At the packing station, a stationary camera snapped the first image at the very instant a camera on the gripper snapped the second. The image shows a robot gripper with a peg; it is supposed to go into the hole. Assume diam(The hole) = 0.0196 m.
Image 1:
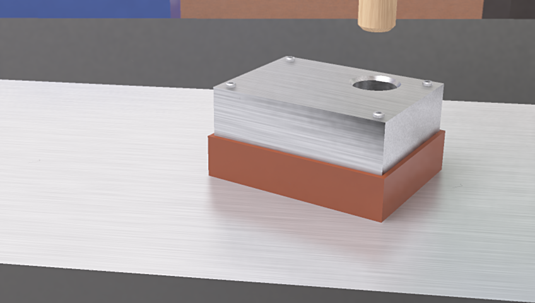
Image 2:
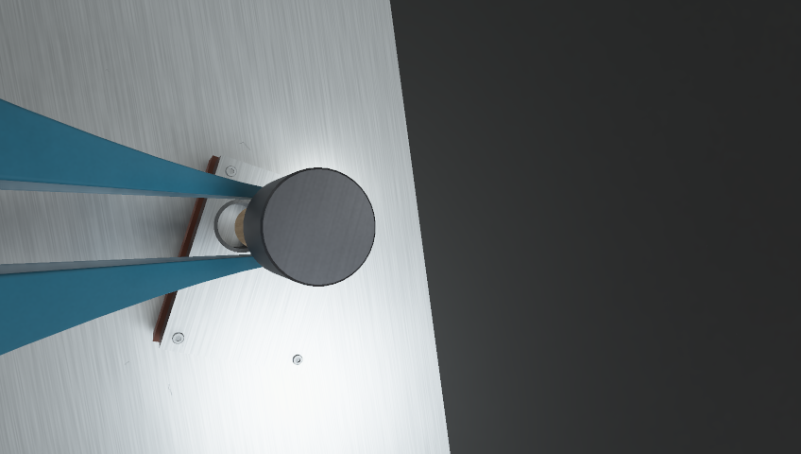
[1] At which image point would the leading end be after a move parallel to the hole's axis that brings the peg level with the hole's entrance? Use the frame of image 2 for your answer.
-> (245, 227)

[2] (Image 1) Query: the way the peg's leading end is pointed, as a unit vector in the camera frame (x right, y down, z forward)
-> [-0.01, 0.93, 0.38]

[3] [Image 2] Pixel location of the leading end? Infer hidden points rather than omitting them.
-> (255, 227)

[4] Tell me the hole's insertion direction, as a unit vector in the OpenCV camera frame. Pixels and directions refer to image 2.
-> [-0.44, 0.00, 0.90]

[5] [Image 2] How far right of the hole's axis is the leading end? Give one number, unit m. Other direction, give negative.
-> 0.0013

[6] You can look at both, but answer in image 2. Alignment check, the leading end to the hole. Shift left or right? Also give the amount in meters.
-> Left, 0.0013 m

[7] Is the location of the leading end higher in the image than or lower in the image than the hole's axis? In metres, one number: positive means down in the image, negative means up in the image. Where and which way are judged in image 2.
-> 0.0006

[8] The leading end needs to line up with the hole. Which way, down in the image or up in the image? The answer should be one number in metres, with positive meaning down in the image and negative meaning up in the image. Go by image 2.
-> -0.0006

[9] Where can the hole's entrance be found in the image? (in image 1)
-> (374, 83)

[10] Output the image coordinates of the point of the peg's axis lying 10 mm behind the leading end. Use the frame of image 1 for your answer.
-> (377, 5)

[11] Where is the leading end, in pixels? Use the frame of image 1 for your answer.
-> (376, 28)

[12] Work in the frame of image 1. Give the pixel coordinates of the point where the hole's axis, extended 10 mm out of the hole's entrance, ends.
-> (376, 61)

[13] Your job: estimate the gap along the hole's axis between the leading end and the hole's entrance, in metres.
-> 0.0246 m

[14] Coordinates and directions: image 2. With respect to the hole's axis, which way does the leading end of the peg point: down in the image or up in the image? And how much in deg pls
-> 0°

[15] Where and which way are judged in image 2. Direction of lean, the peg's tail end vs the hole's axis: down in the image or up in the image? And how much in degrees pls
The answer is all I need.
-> 0°

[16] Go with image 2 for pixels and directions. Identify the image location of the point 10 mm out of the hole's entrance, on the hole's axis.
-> (246, 225)

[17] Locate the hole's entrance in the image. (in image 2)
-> (242, 225)

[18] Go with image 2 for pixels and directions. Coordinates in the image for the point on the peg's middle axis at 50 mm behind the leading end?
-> (286, 226)

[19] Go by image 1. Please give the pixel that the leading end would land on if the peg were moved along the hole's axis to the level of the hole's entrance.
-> (373, 83)
